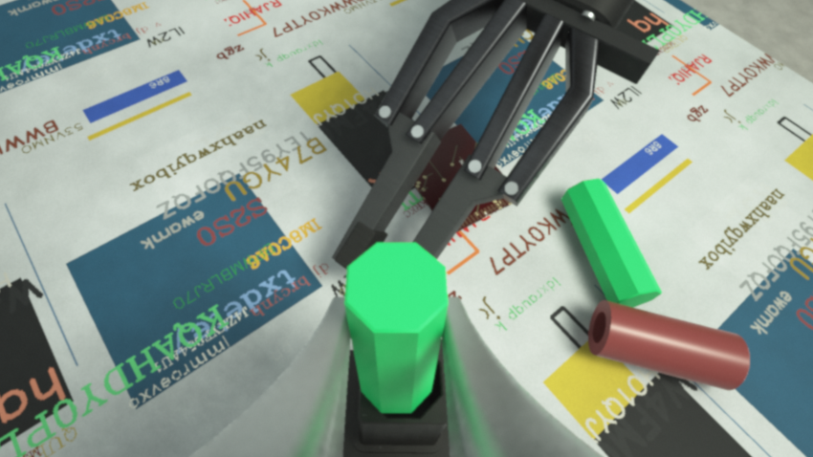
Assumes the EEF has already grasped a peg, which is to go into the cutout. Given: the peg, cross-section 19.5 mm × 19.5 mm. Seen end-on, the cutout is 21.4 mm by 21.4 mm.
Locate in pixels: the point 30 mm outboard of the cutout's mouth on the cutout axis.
(412, 336)
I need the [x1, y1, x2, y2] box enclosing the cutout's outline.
[365, 341, 441, 417]
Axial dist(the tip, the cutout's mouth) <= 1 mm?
Yes
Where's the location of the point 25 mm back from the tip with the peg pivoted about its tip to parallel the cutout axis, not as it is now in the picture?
(401, 344)
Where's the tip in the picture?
(396, 377)
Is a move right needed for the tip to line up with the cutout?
Yes
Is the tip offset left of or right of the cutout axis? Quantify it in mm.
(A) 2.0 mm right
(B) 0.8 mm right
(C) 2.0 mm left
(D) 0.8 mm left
C
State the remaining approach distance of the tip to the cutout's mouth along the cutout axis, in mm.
0.7 mm
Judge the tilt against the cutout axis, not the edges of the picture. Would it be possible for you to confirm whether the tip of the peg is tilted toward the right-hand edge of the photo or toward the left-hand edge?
It is tilted toward the right-hand edge.
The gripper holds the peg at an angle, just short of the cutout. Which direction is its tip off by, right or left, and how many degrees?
Right, 3.1 degrees
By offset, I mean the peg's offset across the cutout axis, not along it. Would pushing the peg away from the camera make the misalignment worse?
No
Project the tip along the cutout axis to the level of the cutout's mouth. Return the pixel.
(396, 378)
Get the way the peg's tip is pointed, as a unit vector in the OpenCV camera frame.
[0.00, 0.60, 0.80]
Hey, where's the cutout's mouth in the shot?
(403, 377)
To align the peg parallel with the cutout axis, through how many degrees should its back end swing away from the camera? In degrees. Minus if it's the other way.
+0.8
